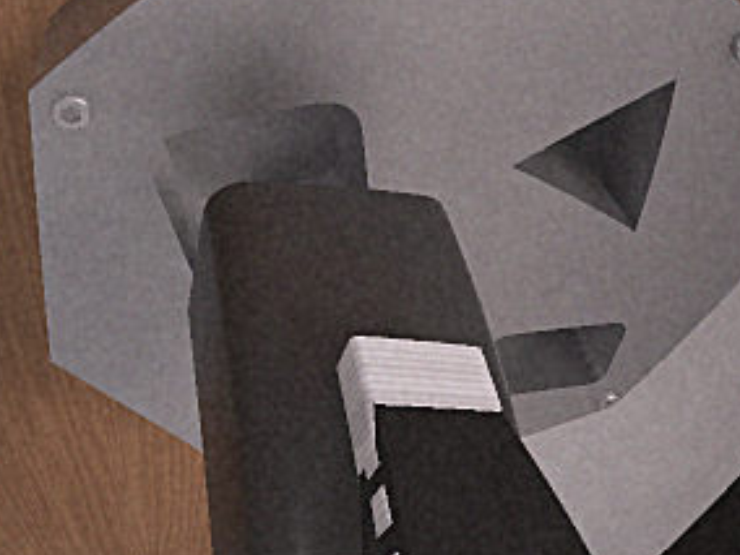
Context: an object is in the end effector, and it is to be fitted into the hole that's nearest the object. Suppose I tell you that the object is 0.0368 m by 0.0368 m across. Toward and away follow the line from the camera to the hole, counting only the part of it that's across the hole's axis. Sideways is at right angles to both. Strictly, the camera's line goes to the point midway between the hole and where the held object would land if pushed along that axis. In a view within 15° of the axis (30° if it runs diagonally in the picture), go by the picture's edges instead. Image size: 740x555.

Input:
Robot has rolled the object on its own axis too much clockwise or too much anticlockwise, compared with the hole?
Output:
clockwise
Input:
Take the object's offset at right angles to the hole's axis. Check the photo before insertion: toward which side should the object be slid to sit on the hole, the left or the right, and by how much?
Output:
The left, 4 mm
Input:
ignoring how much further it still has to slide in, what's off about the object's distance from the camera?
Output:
it's too close
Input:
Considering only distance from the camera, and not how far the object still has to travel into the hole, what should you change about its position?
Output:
Move it farther from the camera
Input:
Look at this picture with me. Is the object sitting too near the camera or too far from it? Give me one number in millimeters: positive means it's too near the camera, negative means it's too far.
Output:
+4 mm
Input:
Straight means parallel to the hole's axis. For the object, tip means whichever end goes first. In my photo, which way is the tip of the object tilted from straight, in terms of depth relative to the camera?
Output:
Toward the camera
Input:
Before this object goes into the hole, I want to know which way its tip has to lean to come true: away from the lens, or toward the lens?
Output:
Away from the lens
